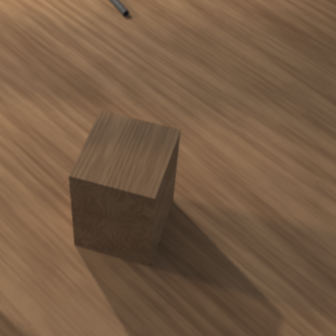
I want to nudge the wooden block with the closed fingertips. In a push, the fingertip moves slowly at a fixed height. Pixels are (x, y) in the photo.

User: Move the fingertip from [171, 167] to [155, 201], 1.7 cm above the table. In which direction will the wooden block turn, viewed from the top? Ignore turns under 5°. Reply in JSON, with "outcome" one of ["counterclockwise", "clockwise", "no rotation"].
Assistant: {"outcome": "clockwise"}
